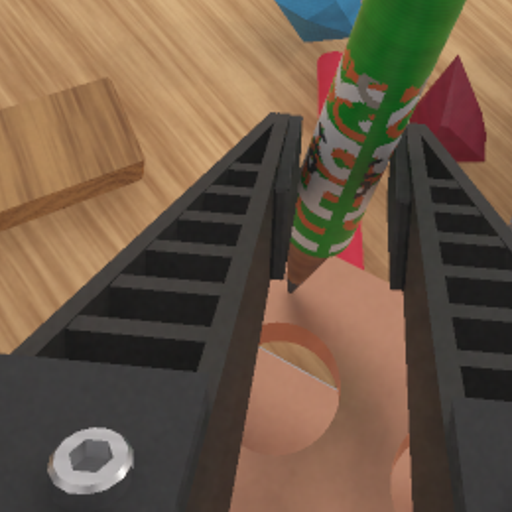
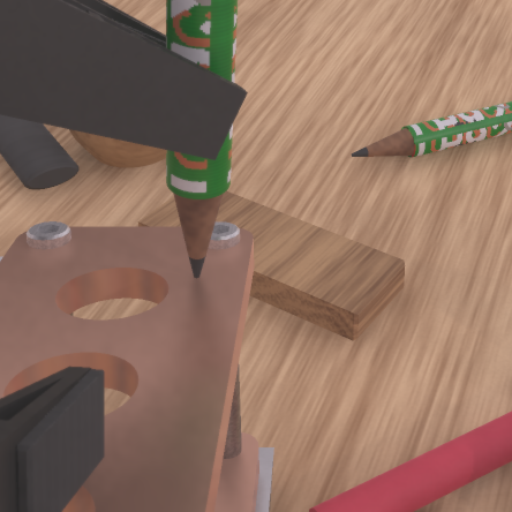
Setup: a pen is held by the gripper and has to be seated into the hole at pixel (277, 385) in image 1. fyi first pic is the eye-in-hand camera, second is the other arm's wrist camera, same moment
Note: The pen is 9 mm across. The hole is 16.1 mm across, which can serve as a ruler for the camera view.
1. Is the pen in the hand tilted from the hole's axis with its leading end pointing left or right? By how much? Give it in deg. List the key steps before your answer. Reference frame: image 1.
Leading end at (290, 290)
50 mm back along its center line: (390, 53)
If it were straight, that would be at (290, 39)
The difference has a component of 100.1 px right
At about 9.85 px/mm, that's 100.1 / 9.85 = 10.2 mm
Its back end leans asin(10.2 / 50) = 12° that way, so its leading end points left
=> left, 12°
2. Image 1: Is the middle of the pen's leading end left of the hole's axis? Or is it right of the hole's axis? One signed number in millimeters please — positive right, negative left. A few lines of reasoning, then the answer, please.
Leading end at (290, 290), hole at (277, 385)
Gap along the axis ≈ 0.2 mm
Pushed straight in, it lands at (290, 290)
Its miss has a component of 13.8 px right
Scale that way ≈ 7.57 px/mm
Offset = 13.8 / 7.57 = 1.8 mm
=> 1.8
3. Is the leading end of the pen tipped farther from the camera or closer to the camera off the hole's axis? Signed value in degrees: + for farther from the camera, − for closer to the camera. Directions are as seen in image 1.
1
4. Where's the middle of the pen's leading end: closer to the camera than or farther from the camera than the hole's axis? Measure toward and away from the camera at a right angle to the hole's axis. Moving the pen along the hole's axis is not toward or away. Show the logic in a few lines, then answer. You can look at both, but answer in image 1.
Image 1: leading end at (290, 290), hole at (277, 385)
Image 2: leading end at (196, 276), hole at (112, 292)
Let g be the gap along the axis, d the offset away from image 1's camera, and s the offset to the right in image 1
s ≈ 1.8 mm
In image 1 it looks 11.5 mm out along the axis: 0.39 g + 0.92 d - 0.02 s = 11.5
In image 2 it looks 1.0 mm out along the axis: 0.88 g + 0.13 d - 0.45 s = 1.0
Solving: g = 0.2 mm, d = 12.4 mm
=> farther
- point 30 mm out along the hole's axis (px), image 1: (274, 259)
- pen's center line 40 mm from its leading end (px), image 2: (201, 37)
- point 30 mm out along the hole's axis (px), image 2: (96, 97)
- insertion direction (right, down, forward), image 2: [-0.03, 0.93, 0.37]
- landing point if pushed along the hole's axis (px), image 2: (196, 277)
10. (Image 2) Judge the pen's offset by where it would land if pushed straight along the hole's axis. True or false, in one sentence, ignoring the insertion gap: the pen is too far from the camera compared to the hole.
True, it is too far from the camera.
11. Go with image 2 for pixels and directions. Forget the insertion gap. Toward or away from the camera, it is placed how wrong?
Too far away from the camera
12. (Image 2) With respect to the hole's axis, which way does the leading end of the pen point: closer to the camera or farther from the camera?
farther
